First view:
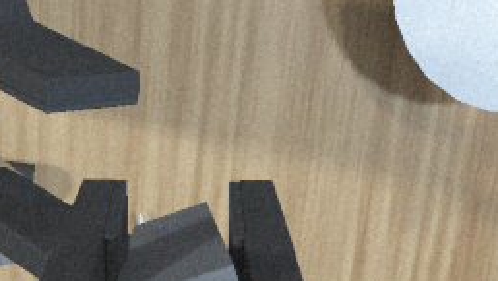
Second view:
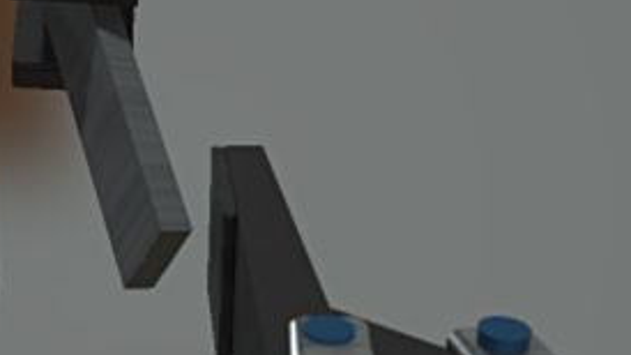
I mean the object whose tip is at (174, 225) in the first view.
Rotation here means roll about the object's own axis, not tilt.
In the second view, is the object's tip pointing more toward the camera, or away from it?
toward
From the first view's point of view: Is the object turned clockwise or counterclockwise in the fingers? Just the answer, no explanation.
counterclockwise
